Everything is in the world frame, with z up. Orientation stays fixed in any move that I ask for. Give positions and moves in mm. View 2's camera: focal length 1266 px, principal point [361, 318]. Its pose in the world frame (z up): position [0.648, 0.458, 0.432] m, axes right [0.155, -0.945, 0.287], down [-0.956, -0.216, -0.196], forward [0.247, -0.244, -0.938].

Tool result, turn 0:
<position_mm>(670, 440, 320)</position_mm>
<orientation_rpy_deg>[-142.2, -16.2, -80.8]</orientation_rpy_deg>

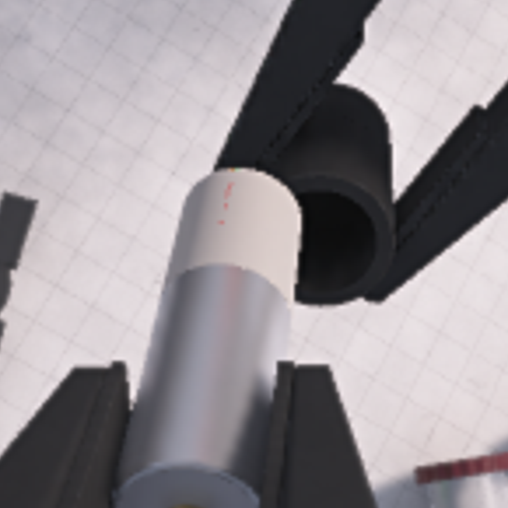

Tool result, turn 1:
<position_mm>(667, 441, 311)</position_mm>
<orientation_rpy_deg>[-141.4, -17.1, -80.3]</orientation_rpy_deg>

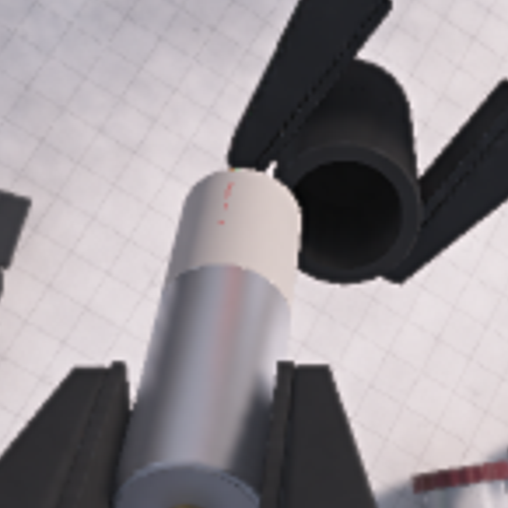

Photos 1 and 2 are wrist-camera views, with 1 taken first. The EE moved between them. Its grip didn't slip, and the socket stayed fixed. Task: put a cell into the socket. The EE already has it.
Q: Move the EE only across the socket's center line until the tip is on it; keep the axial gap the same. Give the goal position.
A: (667, 429, 313)
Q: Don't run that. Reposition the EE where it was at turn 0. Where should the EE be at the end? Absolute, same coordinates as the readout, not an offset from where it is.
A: (670, 440, 320)
